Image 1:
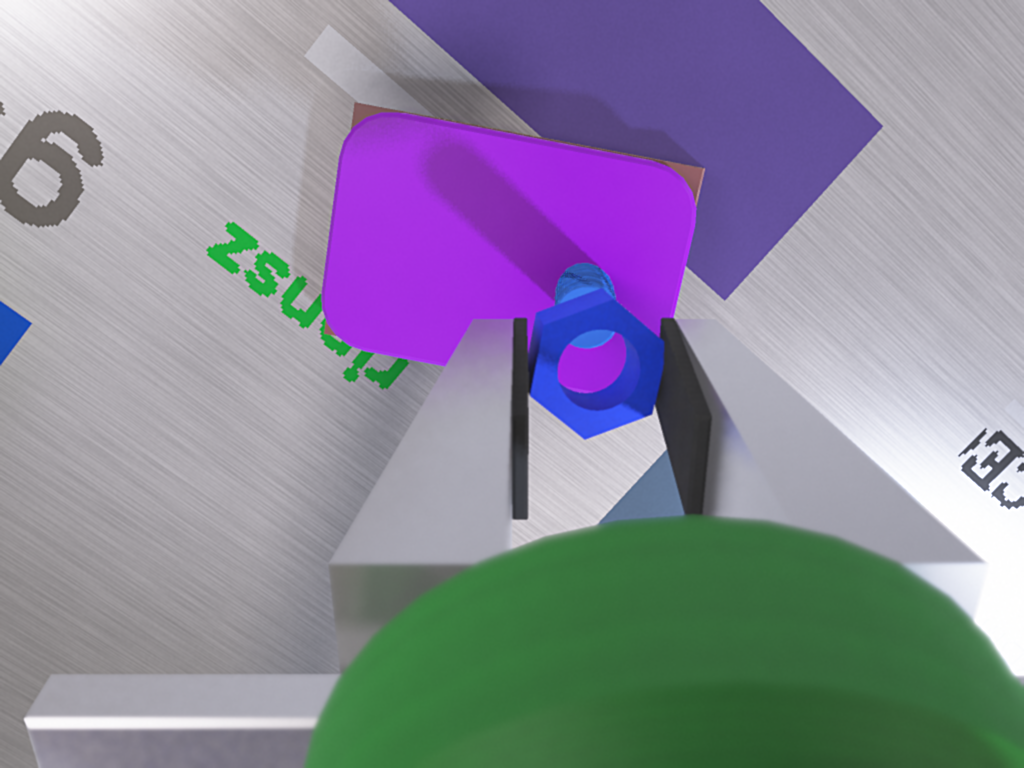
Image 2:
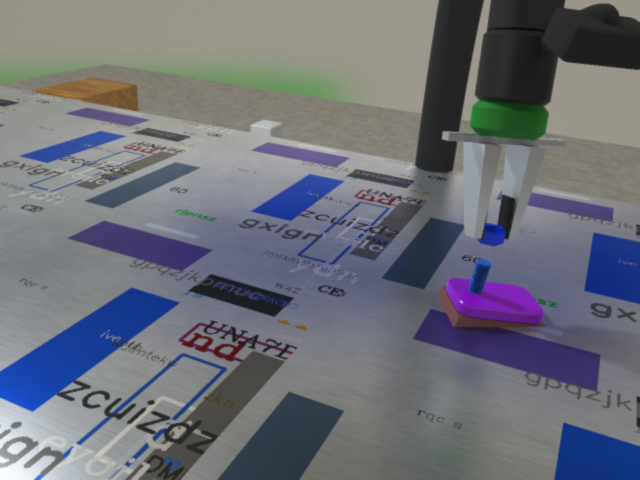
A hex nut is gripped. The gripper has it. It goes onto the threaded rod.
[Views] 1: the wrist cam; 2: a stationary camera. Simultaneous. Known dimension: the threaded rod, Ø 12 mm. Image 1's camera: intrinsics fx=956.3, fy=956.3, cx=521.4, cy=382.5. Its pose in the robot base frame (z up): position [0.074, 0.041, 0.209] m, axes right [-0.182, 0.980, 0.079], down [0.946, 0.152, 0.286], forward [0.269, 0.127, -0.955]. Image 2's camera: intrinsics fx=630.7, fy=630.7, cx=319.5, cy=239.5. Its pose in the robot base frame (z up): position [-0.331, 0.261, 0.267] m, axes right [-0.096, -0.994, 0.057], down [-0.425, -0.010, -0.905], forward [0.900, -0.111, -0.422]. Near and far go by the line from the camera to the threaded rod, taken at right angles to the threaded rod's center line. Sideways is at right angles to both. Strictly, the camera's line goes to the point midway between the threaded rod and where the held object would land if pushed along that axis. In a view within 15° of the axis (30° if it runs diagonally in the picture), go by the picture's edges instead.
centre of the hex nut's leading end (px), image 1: [587, 355]
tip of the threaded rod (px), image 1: [586, 317]
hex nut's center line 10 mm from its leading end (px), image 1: [598, 370]
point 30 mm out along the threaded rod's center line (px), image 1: [589, 357]
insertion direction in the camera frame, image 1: [0.05, -0.26, 0.96]
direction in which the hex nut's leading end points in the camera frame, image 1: [-0.11, -0.26, 0.96]
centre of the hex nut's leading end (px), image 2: [489, 240]
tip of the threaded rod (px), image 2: [484, 261]
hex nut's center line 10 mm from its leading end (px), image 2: [491, 229]
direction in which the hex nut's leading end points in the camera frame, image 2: [-0.04, 0.89, 0.45]
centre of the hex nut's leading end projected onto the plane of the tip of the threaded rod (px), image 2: [483, 260]
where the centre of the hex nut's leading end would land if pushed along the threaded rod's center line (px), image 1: [585, 331]
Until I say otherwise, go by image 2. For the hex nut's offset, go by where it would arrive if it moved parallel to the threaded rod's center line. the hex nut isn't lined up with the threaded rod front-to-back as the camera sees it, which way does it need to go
forward, toward the camera
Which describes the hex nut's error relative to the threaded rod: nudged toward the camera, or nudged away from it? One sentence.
It's nudged away from the camera.
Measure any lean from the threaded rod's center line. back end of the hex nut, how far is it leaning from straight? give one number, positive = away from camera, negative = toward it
-6°
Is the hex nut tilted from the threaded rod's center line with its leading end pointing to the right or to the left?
right
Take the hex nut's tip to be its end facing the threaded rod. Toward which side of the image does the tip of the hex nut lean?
Right
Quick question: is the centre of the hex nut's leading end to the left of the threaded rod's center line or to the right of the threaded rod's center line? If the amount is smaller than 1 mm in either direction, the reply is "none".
left
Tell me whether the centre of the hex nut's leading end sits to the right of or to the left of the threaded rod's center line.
left
